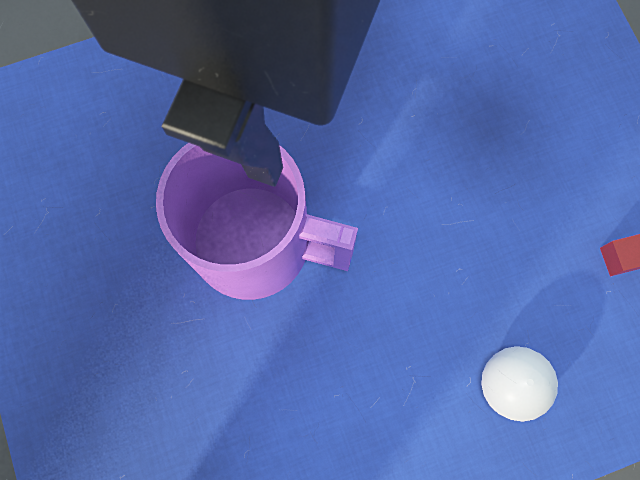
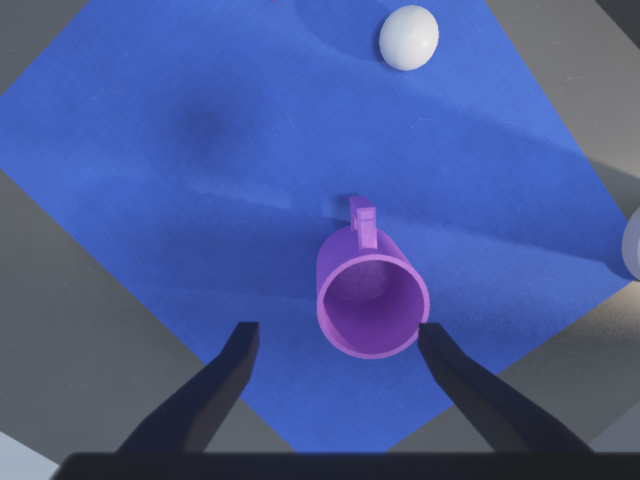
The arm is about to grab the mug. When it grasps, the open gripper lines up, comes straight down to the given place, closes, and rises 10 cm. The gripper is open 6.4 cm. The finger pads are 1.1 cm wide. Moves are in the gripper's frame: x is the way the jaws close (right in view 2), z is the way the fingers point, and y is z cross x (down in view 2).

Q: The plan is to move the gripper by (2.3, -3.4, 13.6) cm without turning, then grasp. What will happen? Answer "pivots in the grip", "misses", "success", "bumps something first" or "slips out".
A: success

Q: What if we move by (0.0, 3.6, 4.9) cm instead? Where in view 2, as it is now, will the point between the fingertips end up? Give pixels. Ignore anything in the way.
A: (332, 351)
